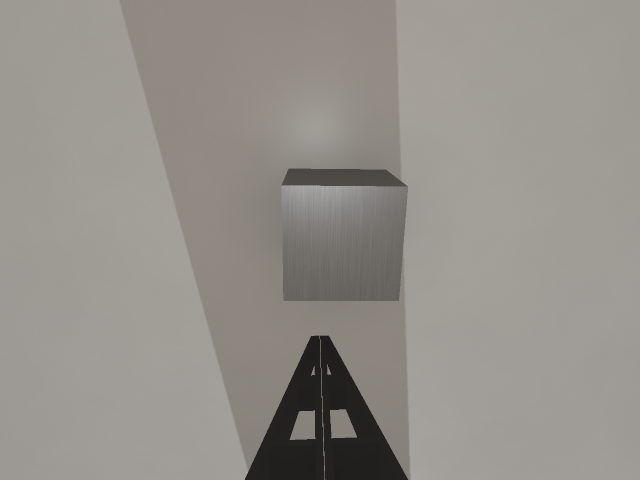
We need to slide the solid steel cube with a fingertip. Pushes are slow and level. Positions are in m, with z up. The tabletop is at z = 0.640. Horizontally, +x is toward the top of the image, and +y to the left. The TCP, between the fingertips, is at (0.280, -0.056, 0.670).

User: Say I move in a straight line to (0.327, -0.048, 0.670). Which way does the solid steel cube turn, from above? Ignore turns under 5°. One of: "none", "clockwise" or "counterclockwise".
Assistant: clockwise
